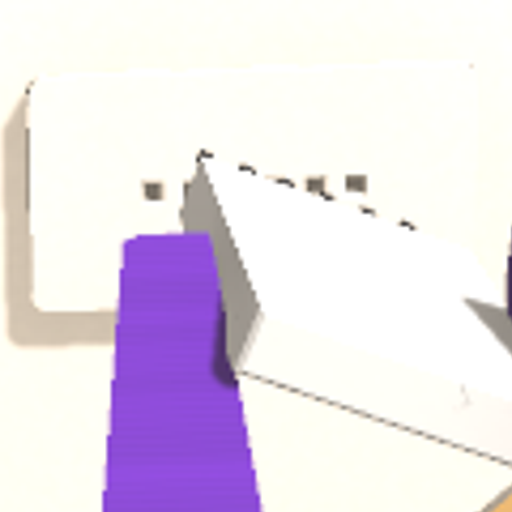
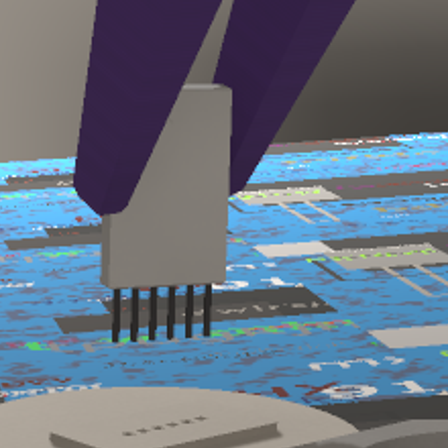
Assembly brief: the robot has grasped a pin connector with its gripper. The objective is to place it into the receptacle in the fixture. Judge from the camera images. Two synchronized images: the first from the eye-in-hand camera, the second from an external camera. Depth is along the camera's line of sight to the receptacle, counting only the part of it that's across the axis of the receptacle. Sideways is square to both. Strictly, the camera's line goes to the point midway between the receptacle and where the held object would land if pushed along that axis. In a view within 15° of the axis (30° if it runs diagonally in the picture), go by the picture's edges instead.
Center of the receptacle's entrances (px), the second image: (164, 426)
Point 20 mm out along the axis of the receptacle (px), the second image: (169, 277)
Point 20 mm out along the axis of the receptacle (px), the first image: (298, 291)
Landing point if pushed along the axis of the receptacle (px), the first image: (279, 142)
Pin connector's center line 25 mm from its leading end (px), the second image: (167, 153)
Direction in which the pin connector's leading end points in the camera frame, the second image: [-0.04, 0.99, 0.16]
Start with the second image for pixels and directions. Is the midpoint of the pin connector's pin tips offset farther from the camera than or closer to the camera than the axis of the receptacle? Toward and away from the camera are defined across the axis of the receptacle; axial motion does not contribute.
Farther
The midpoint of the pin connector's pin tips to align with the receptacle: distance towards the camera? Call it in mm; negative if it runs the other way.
3
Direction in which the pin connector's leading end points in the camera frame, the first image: [-0.03, -0.28, 0.96]
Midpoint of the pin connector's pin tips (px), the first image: (304, 192)
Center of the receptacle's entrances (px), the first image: (253, 189)
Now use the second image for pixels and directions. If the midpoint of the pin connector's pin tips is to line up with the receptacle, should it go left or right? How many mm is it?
Right, 1 mm
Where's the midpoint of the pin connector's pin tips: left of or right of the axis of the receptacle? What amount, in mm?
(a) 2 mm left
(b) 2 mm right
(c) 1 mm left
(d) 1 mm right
c
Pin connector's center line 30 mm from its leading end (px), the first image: (392, 368)
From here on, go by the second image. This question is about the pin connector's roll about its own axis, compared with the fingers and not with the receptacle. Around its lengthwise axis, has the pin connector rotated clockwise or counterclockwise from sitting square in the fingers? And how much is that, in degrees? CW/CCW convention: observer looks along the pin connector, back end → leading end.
Clockwise, 22 degrees
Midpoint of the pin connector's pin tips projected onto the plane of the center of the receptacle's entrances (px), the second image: (158, 419)
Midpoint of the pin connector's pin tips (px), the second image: (161, 339)
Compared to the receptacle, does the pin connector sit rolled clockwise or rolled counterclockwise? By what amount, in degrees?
Clockwise, 22 degrees
